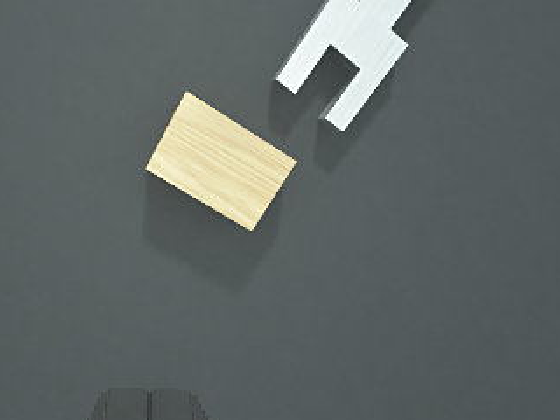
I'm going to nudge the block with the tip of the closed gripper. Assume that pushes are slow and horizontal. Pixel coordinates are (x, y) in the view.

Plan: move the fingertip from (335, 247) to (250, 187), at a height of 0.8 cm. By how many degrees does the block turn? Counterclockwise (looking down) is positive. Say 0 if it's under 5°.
0
